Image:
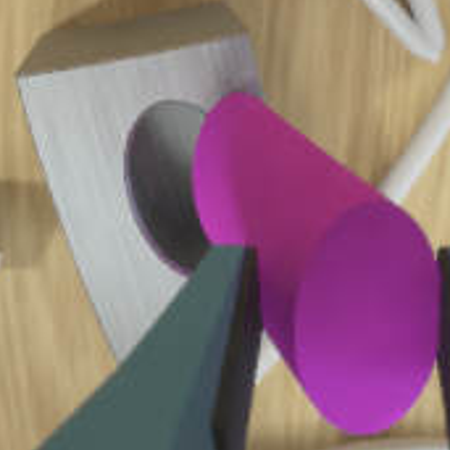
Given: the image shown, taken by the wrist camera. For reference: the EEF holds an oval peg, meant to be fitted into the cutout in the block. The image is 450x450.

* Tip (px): [243, 181]
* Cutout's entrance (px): [191, 196]
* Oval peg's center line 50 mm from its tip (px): [358, 313]
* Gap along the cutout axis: 1.3 mm
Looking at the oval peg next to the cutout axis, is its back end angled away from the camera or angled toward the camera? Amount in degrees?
Toward, 0.4 deg
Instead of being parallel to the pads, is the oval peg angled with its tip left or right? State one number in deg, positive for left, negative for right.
22.9
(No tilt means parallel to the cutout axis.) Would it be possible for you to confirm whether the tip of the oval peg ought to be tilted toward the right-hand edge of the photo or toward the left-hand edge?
It ought to be tilted toward the right-hand edge.
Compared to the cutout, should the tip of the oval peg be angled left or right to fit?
Right.
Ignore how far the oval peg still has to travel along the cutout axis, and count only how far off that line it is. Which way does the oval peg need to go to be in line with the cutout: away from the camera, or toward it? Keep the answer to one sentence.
It needs to go away from the camera.
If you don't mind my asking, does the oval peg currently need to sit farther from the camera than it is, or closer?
farther
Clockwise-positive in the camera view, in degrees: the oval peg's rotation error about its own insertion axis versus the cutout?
10.8°
